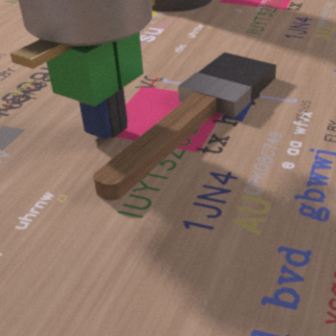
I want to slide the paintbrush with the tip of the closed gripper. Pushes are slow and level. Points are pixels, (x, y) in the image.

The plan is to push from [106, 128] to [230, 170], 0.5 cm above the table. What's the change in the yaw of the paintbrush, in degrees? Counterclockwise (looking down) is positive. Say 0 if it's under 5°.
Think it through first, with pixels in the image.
In the image, it goes mostly right.
The center of mass is at [204, 103].
The push's line passes below the center of mass.
Pushing right, below the center of mass, turns it counterclockwise.
Answer: 40
